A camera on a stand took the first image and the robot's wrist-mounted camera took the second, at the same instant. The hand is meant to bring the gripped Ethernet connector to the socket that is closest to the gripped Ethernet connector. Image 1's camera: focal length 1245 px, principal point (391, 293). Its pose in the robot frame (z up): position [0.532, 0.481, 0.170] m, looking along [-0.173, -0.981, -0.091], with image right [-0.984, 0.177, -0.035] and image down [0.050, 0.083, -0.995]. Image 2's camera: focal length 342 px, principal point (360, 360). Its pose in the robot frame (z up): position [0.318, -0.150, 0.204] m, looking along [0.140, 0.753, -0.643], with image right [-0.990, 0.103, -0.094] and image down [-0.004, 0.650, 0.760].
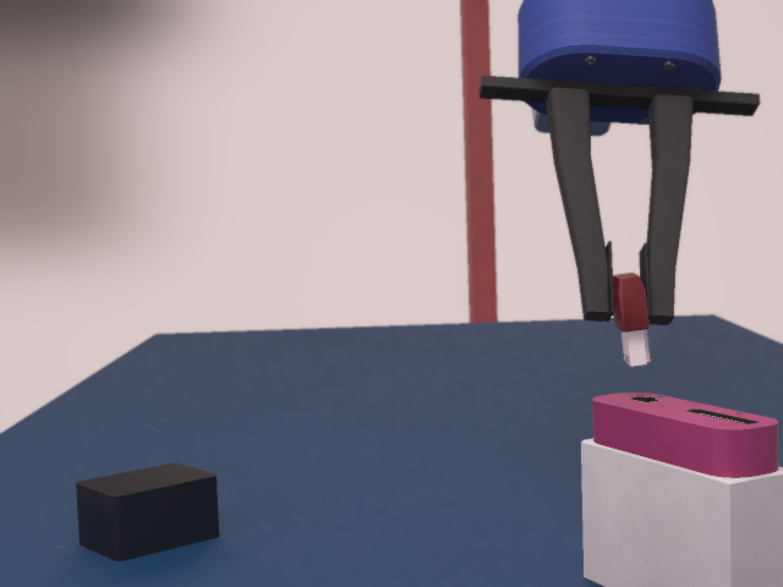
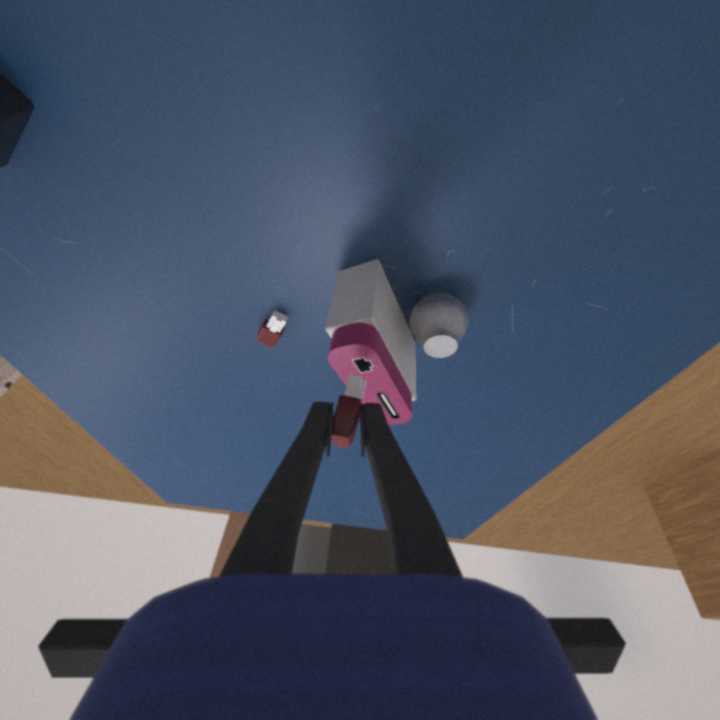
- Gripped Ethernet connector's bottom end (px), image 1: (635, 363)
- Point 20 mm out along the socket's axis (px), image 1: (643, 351)
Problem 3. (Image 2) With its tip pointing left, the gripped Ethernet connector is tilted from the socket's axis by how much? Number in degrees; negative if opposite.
-5.7
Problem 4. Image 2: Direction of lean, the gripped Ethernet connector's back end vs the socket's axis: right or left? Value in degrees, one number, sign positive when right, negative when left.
-5.7
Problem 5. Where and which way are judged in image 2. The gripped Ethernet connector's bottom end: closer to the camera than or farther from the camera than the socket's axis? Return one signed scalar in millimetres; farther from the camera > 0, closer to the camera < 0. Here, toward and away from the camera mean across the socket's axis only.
-4
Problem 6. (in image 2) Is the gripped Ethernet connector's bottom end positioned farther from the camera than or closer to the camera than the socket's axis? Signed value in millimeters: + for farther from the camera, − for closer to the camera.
-4
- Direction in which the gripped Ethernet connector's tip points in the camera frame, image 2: [0.20, -0.78, 0.60]
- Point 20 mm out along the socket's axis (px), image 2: (358, 393)
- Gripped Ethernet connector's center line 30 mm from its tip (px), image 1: (627, 291)
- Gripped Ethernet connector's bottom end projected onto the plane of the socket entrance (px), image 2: (358, 360)
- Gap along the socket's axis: 15 mm
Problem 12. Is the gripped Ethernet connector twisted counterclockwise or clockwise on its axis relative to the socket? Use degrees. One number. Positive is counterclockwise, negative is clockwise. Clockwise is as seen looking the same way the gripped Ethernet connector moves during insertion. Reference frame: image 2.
-25.9
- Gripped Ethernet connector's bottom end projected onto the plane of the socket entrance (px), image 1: (636, 398)
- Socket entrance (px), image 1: (643, 399)
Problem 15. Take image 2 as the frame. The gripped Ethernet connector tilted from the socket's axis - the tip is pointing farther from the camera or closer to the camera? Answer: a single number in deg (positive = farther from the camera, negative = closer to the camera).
-3.1
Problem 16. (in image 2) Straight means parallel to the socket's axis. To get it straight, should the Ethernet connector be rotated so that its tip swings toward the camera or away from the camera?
Away from the camera
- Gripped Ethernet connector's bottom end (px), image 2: (356, 380)
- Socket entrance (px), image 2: (362, 365)
